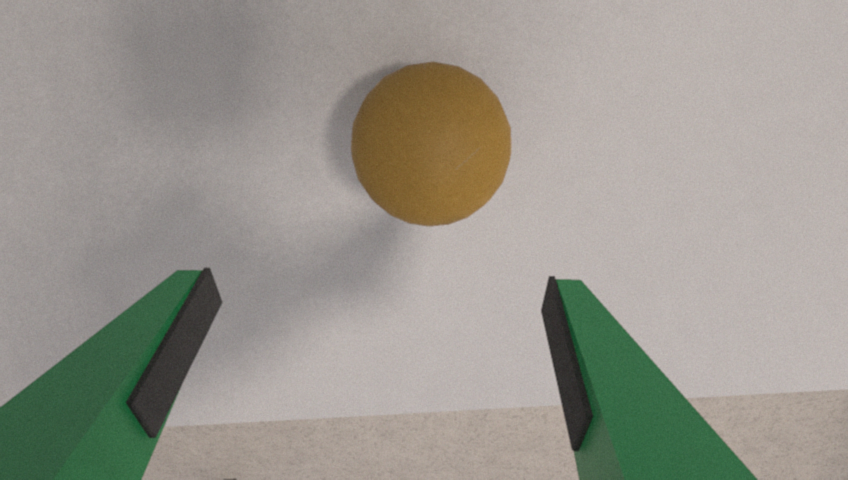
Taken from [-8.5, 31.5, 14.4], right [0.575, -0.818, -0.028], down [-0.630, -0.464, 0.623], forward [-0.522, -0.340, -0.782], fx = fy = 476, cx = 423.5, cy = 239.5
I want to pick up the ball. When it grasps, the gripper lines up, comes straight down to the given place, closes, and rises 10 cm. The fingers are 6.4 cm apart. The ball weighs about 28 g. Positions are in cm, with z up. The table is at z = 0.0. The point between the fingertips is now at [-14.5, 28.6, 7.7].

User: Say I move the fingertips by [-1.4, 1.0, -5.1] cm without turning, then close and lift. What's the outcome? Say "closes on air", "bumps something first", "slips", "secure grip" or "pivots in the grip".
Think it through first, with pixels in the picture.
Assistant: Open fingertips: [232, 176] and [454, 180]
Their height above the table: 2.6 cm
Way in: a finger hits the ball at [458, 200].
Answer: bumps something first
